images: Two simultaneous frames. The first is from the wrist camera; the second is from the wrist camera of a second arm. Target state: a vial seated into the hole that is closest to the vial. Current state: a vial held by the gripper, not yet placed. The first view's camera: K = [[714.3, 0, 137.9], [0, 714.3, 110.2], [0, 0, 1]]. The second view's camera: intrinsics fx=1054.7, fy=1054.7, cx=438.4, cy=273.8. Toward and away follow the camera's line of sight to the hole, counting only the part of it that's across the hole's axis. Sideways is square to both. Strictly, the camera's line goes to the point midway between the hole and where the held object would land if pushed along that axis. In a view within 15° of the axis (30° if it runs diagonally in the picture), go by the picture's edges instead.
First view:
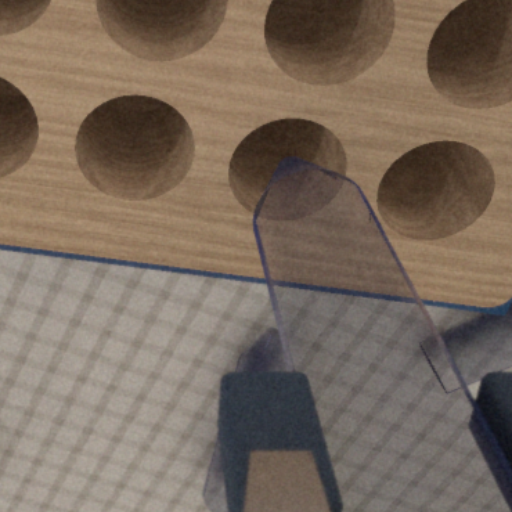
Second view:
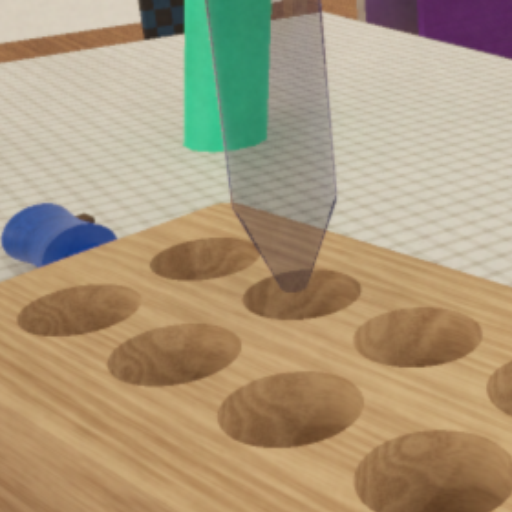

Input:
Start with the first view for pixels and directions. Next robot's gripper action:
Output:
Shift the vial 1.9 mm away from the viewer. Then slide it straight in.
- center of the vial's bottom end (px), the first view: (290, 167)
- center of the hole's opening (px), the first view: (287, 171)
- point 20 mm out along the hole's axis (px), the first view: (311, 236)
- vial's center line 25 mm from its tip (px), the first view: (324, 254)
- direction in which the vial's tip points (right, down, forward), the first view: [0.00, -0.43, 0.90]
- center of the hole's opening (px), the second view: (302, 293)
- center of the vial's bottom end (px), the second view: (294, 287)
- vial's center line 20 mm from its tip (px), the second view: (282, 179)
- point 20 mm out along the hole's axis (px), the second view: (291, 187)
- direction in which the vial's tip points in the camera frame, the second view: [0.04, 0.91, 0.41]
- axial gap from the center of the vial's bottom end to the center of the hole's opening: 2.1 mm
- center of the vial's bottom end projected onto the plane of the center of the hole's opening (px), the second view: (295, 297)
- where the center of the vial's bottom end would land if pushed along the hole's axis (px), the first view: (288, 161)
